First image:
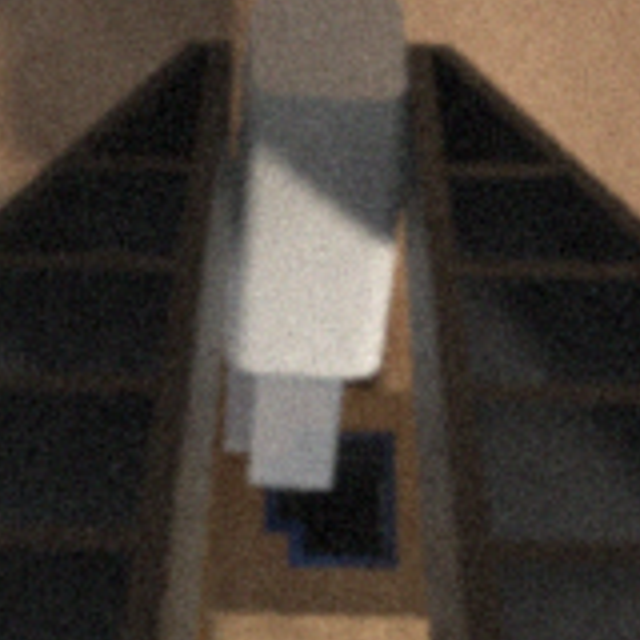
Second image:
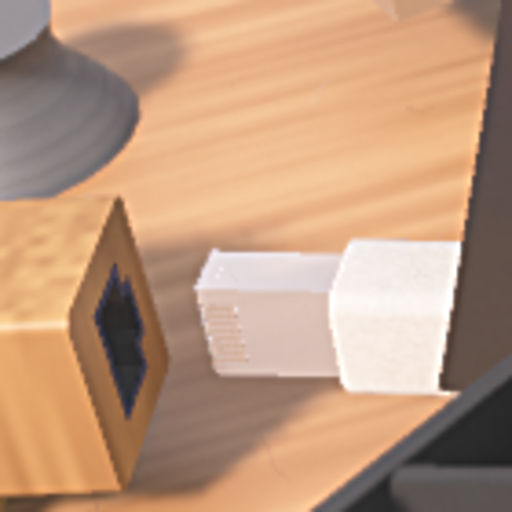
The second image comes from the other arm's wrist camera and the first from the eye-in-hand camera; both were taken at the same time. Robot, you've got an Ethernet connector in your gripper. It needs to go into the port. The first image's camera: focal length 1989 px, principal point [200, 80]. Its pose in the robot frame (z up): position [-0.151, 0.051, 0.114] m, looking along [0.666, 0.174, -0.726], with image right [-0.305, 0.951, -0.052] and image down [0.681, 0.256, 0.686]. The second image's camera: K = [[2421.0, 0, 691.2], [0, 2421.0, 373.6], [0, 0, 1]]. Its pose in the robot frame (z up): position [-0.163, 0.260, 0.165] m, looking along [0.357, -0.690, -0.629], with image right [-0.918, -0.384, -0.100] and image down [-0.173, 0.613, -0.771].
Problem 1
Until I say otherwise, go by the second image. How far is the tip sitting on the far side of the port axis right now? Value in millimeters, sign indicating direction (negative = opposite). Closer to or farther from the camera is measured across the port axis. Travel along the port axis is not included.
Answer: 3.7

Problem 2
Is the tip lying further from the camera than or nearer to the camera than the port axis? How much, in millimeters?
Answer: Further, 3.7 mm

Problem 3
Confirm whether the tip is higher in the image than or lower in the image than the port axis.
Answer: Higher

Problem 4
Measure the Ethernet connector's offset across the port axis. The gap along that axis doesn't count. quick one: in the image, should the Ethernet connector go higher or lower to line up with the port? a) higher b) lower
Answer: b

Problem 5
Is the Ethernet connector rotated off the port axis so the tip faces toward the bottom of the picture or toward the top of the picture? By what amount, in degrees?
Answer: Up, 4 degrees

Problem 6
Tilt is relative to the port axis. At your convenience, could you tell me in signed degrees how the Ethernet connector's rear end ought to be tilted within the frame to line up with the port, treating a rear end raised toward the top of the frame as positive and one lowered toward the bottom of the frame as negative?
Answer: +4°

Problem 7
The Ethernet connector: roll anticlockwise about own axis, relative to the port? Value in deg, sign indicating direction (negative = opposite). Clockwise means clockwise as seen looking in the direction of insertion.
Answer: 0

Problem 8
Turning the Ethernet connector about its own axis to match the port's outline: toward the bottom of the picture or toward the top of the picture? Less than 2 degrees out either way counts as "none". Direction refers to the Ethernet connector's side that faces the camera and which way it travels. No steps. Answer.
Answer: none

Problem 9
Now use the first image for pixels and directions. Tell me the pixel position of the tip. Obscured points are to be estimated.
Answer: [290, 432]

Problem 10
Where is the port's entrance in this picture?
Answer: [343, 497]

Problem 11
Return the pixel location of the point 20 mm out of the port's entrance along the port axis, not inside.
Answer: [347, 352]

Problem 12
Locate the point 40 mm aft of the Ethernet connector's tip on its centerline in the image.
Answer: [326, 76]

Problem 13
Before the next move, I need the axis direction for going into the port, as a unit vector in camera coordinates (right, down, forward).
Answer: [0.03, 0.73, 0.69]

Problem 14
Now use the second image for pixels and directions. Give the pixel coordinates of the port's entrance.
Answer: [121, 342]

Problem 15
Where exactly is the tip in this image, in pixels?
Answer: [212, 312]

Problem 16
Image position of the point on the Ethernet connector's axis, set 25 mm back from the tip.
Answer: [439, 318]

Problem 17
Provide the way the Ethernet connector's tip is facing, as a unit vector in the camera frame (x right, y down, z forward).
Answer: [-0.99, -0.03, 0.13]

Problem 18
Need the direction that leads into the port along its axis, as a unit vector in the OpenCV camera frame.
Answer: [-0.99, 0.04, 0.10]

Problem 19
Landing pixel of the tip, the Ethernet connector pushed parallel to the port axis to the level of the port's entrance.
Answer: [131, 316]

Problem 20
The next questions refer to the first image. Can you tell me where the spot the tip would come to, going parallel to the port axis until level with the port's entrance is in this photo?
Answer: [290, 494]
